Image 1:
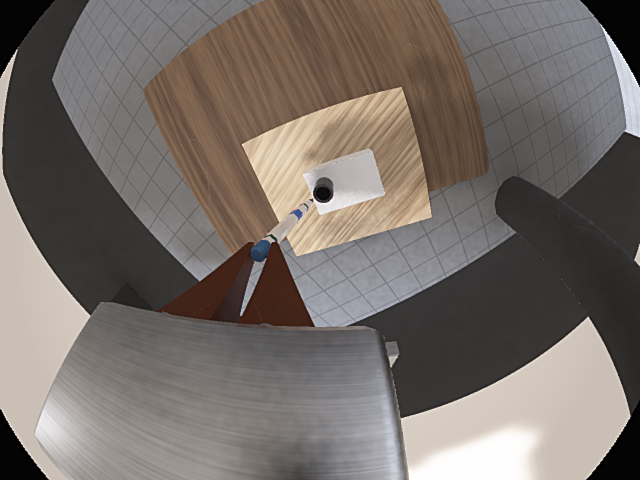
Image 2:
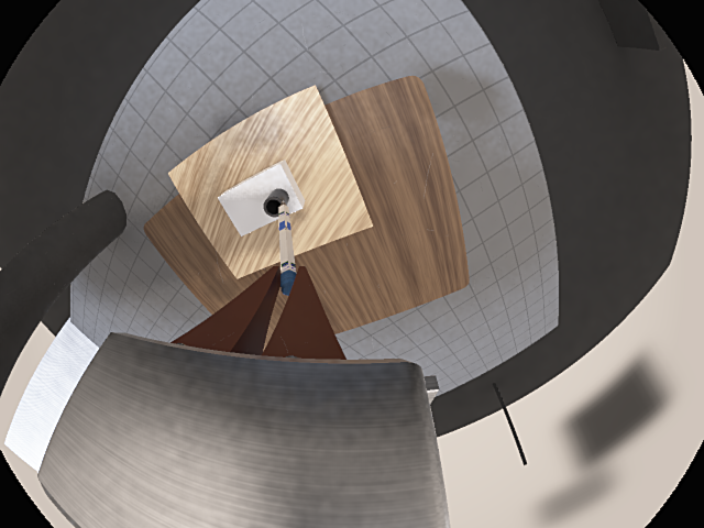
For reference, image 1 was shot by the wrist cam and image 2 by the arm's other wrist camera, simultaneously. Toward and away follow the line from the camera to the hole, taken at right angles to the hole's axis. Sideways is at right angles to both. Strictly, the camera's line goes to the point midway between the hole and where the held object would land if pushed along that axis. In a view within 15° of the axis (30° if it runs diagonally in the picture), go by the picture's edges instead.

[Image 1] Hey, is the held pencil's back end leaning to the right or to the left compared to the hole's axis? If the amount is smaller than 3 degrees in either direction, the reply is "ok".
Left
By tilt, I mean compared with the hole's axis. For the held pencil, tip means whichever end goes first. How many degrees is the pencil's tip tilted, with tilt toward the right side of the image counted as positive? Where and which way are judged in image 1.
12°
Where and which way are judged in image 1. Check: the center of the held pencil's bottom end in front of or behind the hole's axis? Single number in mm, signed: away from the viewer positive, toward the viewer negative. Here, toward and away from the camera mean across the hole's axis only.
6.7
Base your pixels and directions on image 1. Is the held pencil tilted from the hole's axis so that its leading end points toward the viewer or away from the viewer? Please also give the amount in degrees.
Away, 3 degrees
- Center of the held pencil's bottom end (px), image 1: [313, 198]
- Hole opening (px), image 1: [323, 193]
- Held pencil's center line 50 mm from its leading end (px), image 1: [295, 215]
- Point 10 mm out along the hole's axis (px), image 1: [322, 197]
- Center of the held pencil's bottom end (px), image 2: [283, 201]
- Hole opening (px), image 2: [273, 207]
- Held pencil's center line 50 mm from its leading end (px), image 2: [284, 228]
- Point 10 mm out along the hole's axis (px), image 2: [271, 211]
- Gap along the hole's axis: 0.7 mm
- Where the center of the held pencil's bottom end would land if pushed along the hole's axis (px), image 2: [283, 201]
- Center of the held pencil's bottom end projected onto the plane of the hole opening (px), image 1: [313, 198]
